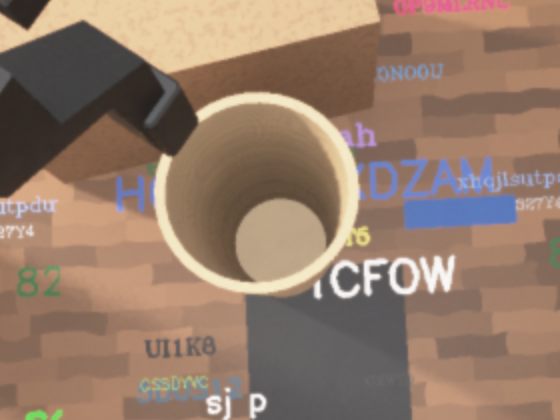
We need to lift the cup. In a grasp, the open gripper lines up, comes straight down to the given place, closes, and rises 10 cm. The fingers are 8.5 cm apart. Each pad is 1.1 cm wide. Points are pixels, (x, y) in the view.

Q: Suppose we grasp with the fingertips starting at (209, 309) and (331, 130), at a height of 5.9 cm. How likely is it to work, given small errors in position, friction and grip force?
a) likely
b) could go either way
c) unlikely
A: a
